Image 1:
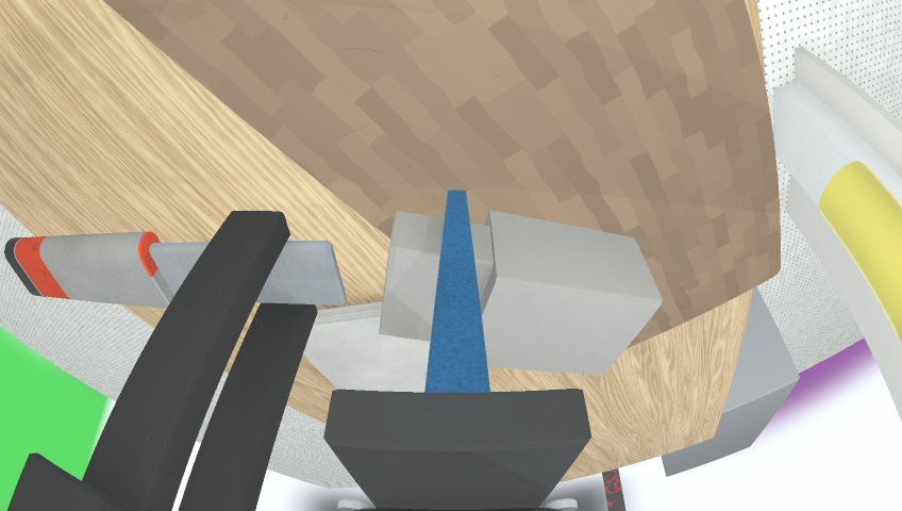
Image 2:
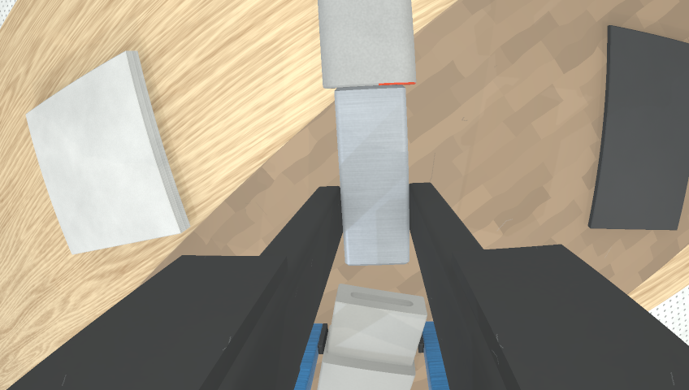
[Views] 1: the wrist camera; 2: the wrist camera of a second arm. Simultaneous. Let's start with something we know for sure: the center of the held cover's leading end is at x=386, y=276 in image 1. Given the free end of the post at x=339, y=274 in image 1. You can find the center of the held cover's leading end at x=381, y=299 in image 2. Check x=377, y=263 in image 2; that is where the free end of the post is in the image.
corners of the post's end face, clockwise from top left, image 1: x=332, y=243, x=346, y=297, x=345, y=302, x=330, y=248
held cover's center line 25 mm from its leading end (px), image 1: x=478, y=289
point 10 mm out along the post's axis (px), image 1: x=374, y=274
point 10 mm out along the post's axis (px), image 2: x=378, y=288
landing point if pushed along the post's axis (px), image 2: x=381, y=266
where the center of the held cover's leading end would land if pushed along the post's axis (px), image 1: x=336, y=276

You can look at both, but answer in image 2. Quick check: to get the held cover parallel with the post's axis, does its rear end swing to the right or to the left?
right

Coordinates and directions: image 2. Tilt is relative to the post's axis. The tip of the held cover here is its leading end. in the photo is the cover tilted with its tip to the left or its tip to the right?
right

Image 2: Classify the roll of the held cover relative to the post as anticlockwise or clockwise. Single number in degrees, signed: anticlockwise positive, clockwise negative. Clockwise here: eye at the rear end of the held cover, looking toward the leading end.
0

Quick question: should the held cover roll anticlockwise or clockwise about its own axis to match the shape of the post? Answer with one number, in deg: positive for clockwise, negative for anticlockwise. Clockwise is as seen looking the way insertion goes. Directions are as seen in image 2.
0

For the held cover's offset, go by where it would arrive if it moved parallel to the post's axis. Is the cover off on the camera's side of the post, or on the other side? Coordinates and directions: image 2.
the camera's side

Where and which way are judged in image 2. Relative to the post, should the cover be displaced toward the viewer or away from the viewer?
Away from the viewer
